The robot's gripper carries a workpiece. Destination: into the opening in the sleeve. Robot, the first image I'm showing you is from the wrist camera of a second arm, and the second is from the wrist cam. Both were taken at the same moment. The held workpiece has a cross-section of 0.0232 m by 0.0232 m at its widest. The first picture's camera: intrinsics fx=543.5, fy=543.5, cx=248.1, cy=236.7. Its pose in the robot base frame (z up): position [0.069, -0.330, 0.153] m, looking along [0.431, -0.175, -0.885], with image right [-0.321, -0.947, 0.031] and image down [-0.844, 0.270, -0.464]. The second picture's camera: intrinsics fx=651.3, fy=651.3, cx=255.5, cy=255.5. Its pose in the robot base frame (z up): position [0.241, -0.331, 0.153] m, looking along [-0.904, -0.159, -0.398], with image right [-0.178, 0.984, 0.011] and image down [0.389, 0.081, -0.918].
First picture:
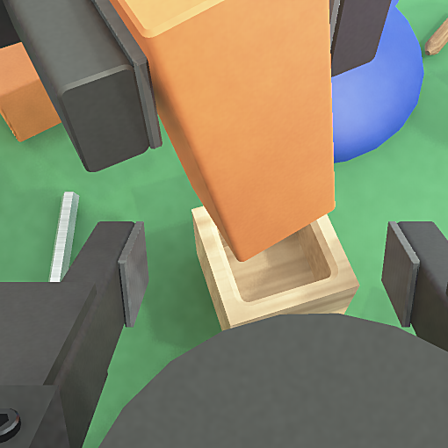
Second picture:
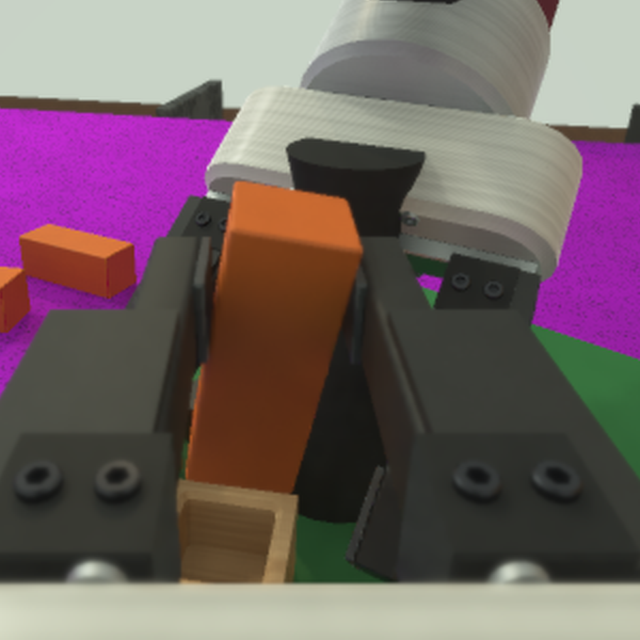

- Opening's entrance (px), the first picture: (273, 246)
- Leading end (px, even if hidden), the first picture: (261, 196)
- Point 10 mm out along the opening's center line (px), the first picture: (276, 227)
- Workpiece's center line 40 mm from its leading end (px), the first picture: (225, 59)
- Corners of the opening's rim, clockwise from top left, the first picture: (214, 219), (299, 195), (334, 273), (243, 301)
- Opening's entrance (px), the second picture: (220, 536)
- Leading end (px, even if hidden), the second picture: (240, 449)
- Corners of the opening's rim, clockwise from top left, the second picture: (185, 493), (277, 506), (261, 586), (156, 569)
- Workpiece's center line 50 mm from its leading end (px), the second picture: (284, 258)
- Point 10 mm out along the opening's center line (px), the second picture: (219, 505)
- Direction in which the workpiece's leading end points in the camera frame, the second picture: [-0.18, 0.87, 0.46]
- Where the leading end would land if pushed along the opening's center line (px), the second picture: (239, 538)
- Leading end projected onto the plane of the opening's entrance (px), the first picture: (255, 252)

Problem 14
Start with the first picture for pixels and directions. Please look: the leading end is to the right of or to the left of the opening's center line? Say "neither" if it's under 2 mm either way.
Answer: Left

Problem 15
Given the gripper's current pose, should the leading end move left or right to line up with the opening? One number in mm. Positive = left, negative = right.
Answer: -4

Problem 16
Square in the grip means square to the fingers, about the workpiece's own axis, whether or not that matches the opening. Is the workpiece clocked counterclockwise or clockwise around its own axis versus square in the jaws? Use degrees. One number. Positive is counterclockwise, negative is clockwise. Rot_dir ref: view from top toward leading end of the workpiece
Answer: 0

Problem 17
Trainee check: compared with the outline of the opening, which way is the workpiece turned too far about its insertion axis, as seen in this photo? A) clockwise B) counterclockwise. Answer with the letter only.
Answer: B

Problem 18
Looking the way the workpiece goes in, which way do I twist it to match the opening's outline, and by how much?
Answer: Clockwise, 10°

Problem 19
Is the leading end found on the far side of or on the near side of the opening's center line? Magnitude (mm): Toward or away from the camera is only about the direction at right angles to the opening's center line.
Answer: Near side, 2 mm

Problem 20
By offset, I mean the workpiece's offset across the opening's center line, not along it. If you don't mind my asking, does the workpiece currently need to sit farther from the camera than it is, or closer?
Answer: farther

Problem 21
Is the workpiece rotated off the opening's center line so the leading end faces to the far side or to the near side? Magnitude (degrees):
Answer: Far side, 2°

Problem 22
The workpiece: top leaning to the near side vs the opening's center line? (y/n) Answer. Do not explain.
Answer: Yes

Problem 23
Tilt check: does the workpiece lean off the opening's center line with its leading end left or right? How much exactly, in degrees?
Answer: Right, 10°

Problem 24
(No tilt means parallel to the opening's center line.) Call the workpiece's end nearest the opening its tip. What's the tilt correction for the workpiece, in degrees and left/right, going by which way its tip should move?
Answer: 10° left

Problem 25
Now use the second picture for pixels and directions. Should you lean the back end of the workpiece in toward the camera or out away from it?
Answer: away
